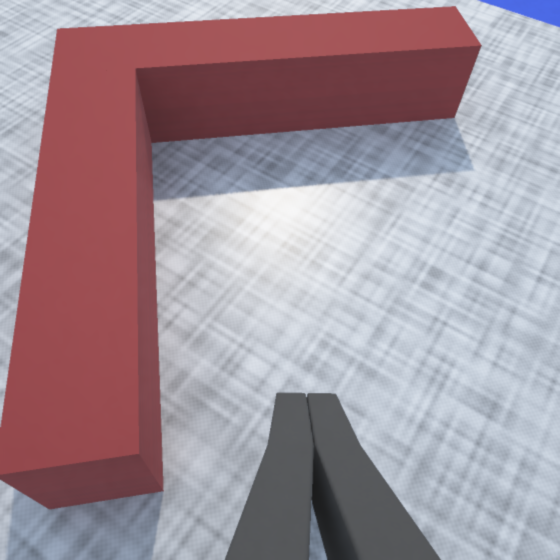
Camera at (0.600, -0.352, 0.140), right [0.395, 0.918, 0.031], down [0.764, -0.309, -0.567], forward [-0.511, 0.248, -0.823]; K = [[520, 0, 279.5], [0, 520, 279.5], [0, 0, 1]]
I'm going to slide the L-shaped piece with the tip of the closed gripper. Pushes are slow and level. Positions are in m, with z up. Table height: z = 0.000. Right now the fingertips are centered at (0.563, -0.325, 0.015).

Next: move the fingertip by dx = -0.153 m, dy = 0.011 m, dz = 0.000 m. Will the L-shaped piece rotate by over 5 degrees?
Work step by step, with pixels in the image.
The push goes from (305, 420) to (172, 67).
In the image, it goes mostly up.
The center of mass is at (203, 145).
The push's line passes through the center of mass.
Pushing up, through the center of mass, slides it with almost no turn.
Answer: No.
